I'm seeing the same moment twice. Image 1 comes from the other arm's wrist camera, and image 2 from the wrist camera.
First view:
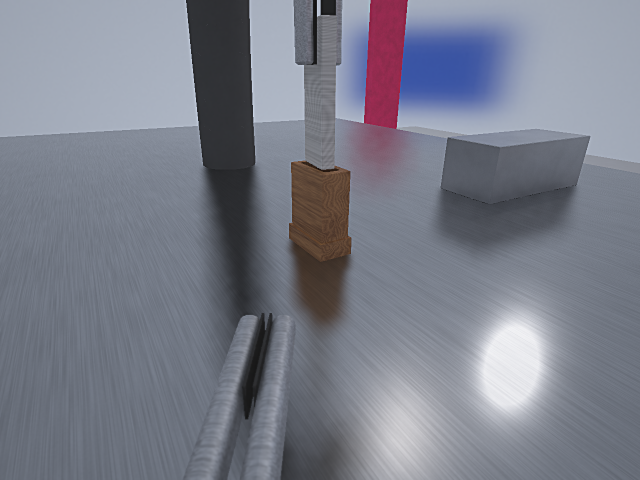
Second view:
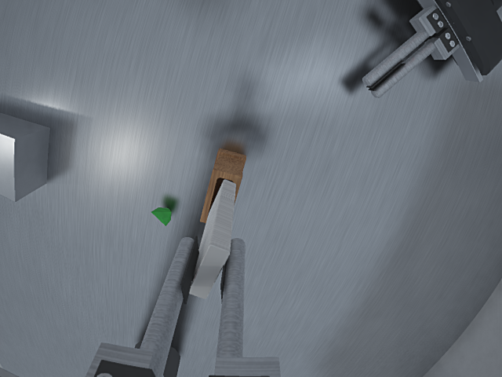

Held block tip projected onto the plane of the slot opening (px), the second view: x=222, y=198
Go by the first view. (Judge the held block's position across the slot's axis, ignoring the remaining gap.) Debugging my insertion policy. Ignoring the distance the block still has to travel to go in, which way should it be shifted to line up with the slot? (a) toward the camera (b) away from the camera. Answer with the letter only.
b
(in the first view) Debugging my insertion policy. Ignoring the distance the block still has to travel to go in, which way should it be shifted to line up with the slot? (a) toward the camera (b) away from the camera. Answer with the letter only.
b
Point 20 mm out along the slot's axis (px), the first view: x=319, y=136
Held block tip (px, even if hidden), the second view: x=222, y=199
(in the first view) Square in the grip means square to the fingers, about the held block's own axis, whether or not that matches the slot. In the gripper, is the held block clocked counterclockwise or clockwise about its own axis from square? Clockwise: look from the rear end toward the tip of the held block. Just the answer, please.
Clockwise
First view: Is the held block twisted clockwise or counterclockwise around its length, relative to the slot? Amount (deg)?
Clockwise, 9°
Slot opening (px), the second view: x=220, y=200
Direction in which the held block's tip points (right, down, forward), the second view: [-0.01, -0.33, 0.94]
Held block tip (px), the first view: x=319, y=164
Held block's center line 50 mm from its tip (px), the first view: x=319, y=87
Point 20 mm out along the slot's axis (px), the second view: x=217, y=211
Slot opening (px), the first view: x=319, y=166
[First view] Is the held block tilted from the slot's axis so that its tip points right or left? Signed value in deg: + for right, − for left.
1
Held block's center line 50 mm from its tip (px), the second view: x=215, y=233
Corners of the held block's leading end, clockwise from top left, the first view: x=305, y=160, x=316, y=159, x=334, y=168, x=321, y=170
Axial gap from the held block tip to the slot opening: 1 mm
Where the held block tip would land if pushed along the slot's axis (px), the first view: x=319, y=166
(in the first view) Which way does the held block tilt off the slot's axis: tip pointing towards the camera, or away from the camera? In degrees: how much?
0°
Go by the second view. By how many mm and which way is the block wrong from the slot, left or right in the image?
1 mm right
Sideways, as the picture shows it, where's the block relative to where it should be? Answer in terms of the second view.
Too far right
